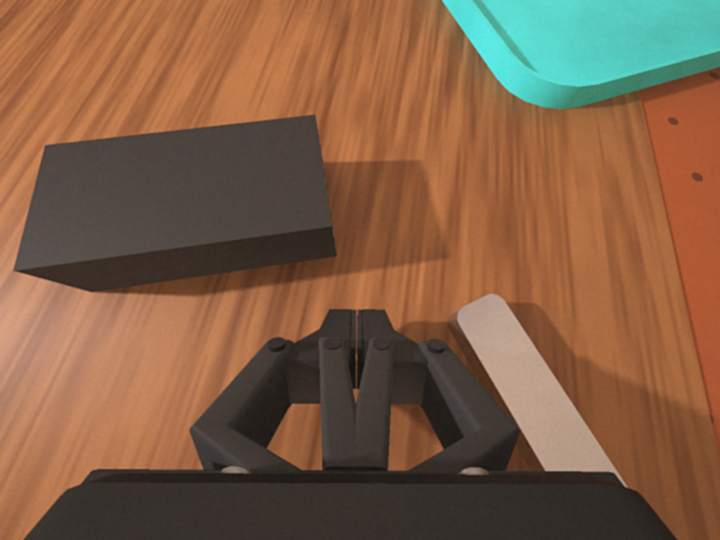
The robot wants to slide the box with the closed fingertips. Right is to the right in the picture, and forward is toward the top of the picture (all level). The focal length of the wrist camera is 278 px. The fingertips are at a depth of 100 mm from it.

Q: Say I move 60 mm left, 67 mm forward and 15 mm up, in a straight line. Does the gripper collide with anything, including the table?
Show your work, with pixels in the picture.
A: Path of the gripper's tip: (356, 328) to (200, 147)
Height above the table: 13 mm to 28 mm
After 33 mm, a finger hits the box at (269, 239).
Answer: Yes.

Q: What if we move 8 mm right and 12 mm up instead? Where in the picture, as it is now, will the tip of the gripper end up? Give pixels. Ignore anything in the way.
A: (381, 323)

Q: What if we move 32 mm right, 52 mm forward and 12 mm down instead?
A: (426, 216)

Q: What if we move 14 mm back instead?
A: (357, 368)

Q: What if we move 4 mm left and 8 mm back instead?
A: (345, 351)

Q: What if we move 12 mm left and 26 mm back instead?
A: (321, 406)
